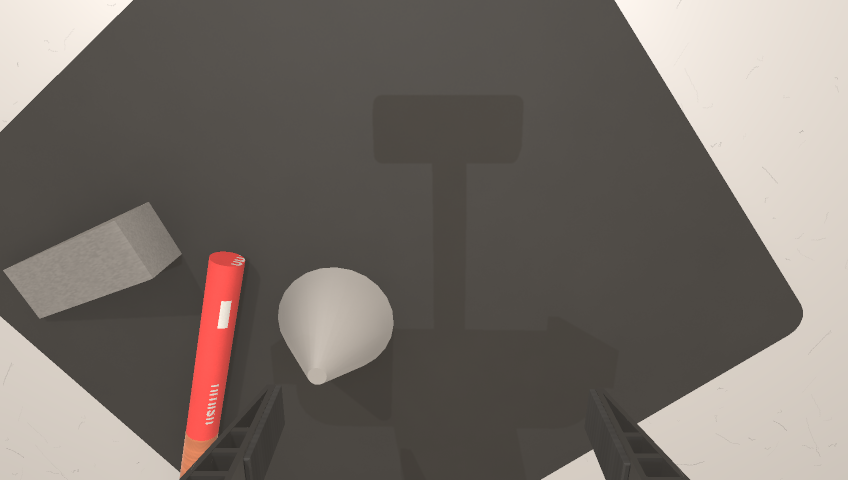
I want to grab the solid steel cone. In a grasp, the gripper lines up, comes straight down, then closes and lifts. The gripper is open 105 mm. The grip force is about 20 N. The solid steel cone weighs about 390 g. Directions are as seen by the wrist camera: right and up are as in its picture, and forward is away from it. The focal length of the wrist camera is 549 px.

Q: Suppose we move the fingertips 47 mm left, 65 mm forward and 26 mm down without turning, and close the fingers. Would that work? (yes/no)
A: no

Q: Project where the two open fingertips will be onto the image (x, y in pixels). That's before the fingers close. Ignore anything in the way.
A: (218, 417) and (443, 420)

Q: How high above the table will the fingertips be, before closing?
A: 33 mm
